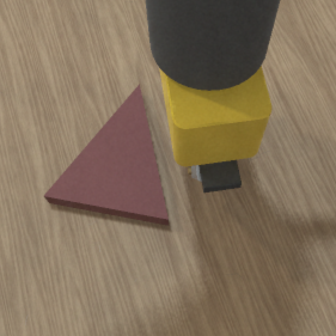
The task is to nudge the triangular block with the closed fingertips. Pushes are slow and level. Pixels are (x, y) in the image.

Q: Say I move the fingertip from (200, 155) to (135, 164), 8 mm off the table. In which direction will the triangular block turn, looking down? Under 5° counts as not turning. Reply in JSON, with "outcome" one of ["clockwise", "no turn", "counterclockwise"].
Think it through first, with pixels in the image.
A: In the image, it goes mostly left.
The center of mass is at (119, 167).
The push's line passes through the center of mass.
Pushing left, through the center of mass, slides it with almost no turn.
Answer: {"outcome": "no turn"}
